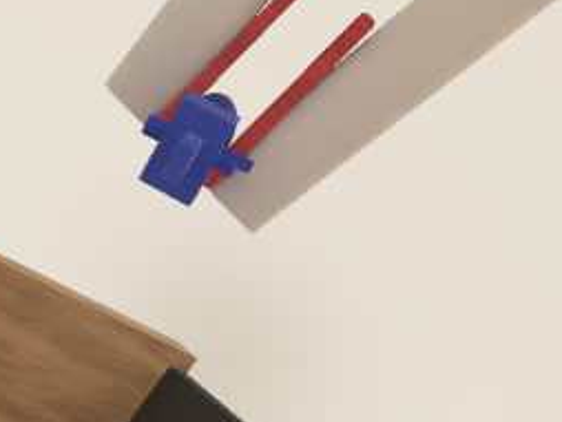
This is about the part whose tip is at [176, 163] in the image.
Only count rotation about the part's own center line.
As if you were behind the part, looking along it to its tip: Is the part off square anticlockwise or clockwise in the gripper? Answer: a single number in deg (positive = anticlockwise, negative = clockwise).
-16
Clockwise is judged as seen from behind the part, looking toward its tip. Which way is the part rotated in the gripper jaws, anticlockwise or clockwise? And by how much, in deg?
16° clockwise
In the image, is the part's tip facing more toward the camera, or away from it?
Toward
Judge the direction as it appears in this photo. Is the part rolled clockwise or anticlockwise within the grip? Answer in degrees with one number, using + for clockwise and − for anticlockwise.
-16
